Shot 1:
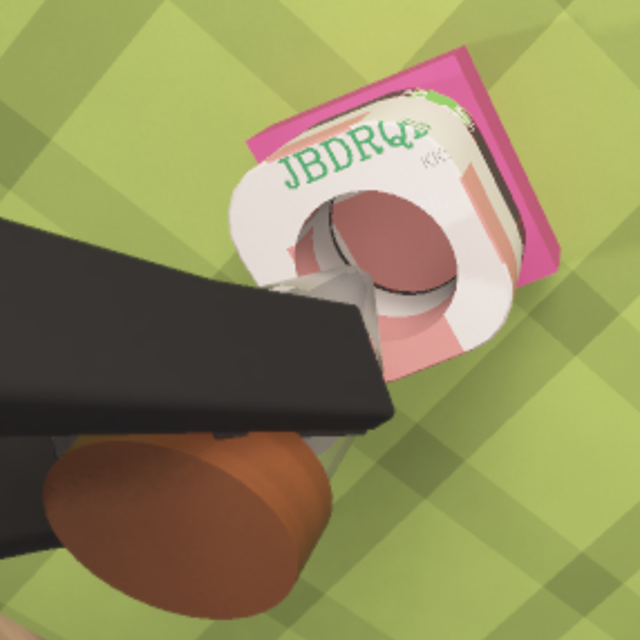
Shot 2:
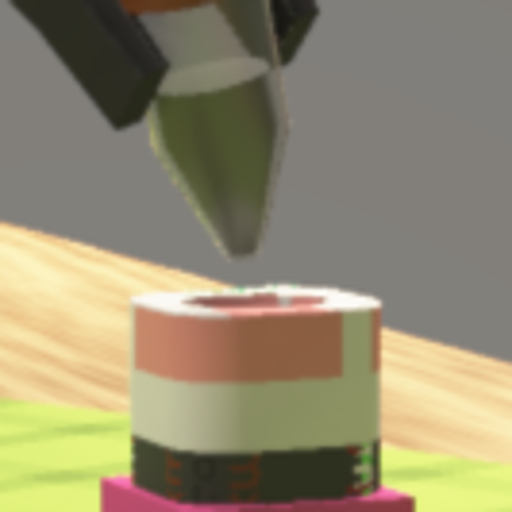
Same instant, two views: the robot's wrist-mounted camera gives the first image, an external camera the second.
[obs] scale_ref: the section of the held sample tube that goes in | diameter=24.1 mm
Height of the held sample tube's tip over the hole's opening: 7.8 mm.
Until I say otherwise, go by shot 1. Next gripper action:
Swing the held sample tube's tail end 10.3° right and 11.5° toward the top of the picture, pivoting on its tip. Shift the held sample tube 1.8 mm right. Then guide it straight in.
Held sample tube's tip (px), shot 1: (355, 281)
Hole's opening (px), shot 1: (377, 268)
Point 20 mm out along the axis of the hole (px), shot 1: (350, 309)
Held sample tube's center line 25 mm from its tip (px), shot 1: (291, 371)
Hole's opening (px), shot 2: (255, 300)
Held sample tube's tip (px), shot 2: (244, 255)
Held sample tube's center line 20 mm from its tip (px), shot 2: (223, 145)
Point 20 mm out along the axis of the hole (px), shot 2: (254, 185)
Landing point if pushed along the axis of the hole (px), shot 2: (244, 300)
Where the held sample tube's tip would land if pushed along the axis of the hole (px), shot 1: (365, 265)
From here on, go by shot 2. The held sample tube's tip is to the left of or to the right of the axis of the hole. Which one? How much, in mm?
1.8 mm left
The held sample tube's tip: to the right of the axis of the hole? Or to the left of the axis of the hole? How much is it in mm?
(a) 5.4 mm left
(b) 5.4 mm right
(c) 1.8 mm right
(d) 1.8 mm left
d
